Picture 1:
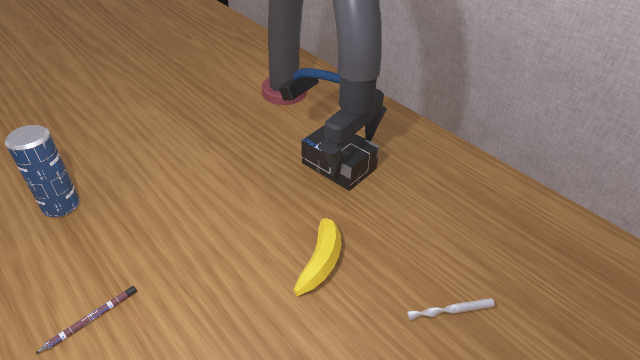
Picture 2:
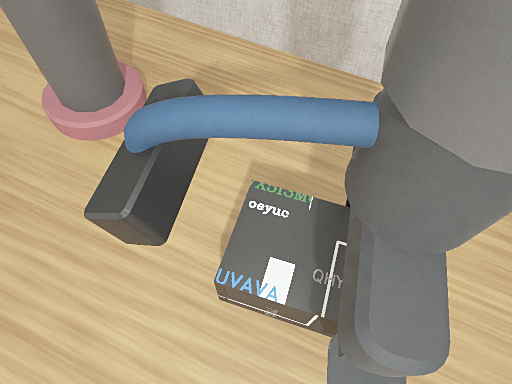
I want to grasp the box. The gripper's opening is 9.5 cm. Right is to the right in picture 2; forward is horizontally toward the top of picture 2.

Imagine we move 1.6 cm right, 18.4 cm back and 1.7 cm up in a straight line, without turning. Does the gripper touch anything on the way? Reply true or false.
true
